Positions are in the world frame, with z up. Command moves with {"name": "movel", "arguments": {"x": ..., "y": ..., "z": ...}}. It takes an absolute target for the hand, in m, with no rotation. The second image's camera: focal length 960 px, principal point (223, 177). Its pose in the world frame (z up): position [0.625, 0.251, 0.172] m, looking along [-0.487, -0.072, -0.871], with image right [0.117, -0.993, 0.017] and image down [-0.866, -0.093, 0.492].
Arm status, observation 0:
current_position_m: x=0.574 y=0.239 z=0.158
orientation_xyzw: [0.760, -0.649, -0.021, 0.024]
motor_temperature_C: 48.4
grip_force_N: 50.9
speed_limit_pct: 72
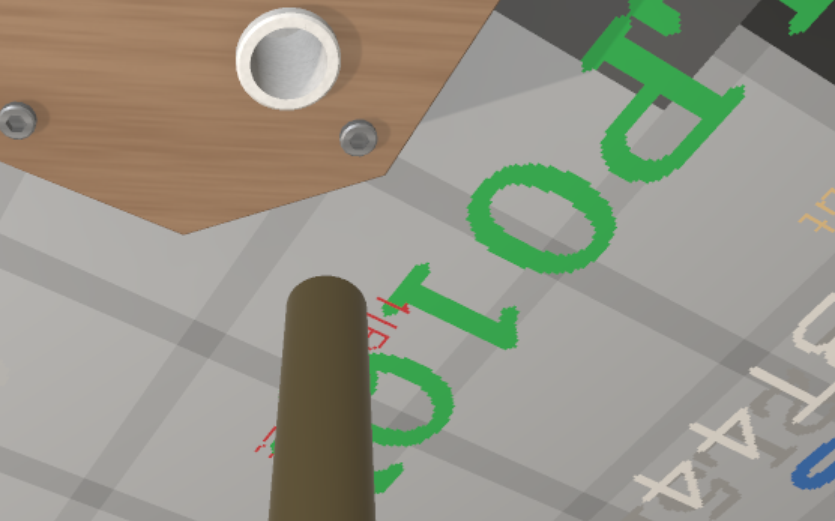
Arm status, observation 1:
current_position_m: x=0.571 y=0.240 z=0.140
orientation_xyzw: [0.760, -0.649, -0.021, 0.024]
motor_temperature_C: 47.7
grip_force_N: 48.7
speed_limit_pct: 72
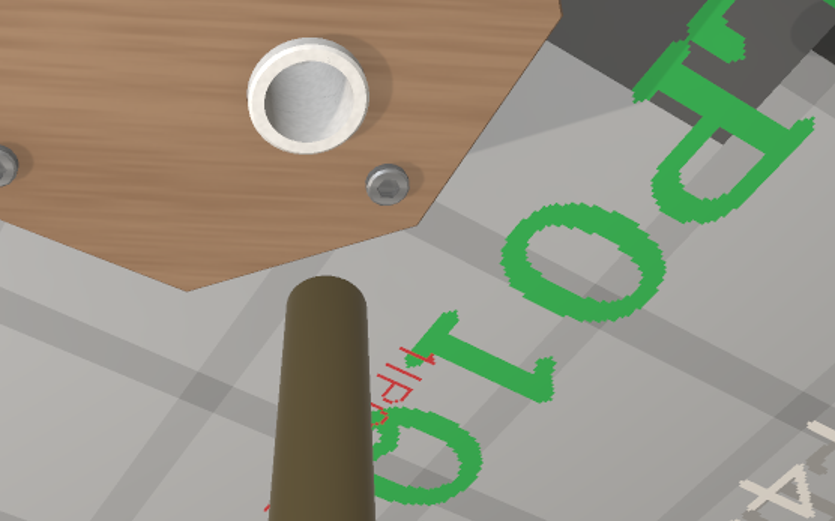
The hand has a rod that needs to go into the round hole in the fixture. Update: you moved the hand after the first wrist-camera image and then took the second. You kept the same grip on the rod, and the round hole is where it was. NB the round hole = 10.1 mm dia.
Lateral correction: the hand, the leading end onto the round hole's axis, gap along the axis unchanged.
{"name": "movel", "arguments": {"x": 0.583, "y": 0.242, "z": 0.140}}
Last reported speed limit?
72%
